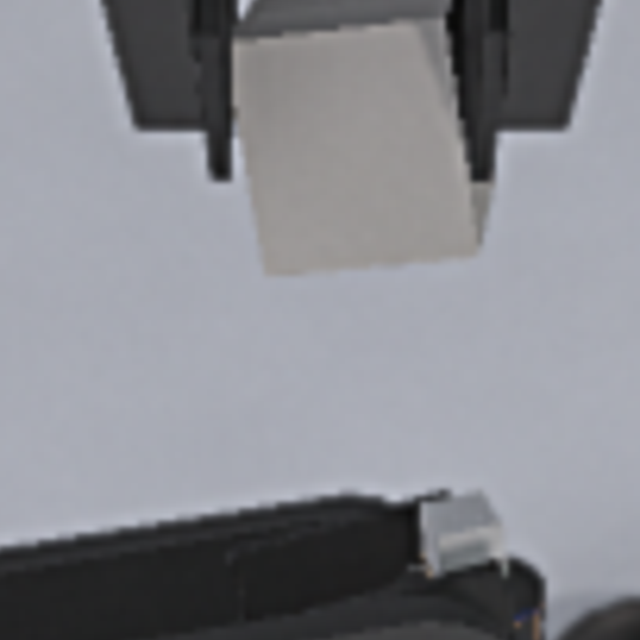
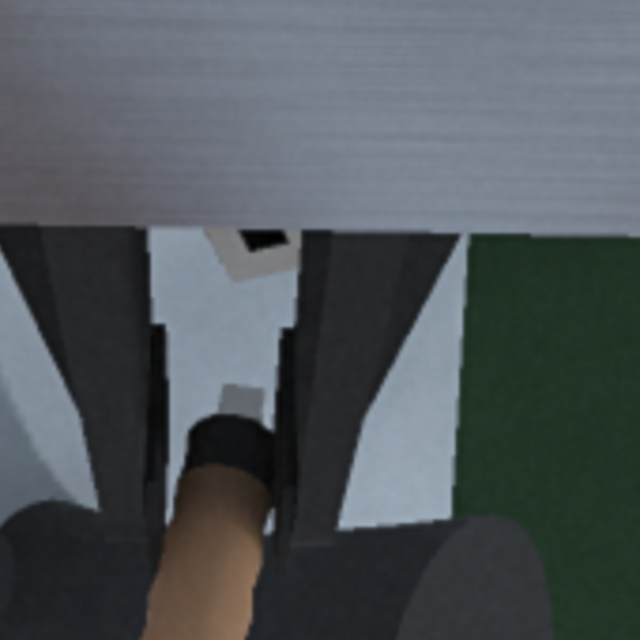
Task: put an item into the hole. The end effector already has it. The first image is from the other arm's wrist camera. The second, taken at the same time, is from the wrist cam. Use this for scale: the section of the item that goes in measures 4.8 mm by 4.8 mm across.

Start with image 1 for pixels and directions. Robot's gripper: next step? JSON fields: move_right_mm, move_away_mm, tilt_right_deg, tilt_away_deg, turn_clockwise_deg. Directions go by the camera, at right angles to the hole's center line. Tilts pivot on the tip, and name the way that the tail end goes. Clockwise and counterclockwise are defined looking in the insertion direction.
{"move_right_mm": -2.5, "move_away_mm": -1.6, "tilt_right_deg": 3, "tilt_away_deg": -6, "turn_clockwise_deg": -22}

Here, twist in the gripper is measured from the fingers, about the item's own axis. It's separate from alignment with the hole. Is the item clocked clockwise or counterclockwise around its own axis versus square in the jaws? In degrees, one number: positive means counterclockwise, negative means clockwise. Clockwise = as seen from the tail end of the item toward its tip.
-0.2
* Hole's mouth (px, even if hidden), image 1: [380, 229]
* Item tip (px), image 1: [461, 513]
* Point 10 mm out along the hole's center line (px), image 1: [402, 365]
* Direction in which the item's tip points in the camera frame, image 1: [-0.09, -0.90, -0.42]
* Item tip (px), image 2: [244, 399]
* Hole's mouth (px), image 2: [261, 233]
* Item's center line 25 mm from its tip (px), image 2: [204, 586]
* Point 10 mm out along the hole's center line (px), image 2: [258, 297]
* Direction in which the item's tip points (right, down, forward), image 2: [0.17, -0.83, 0.53]
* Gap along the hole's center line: 22.6 mm
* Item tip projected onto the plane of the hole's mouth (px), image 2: [252, 249]
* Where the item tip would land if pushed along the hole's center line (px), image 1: [415, 216]

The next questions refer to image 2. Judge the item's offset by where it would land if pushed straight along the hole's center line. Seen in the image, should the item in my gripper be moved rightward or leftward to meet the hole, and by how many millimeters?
Rightward, 1.1 mm

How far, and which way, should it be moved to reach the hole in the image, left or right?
1.1 mm right
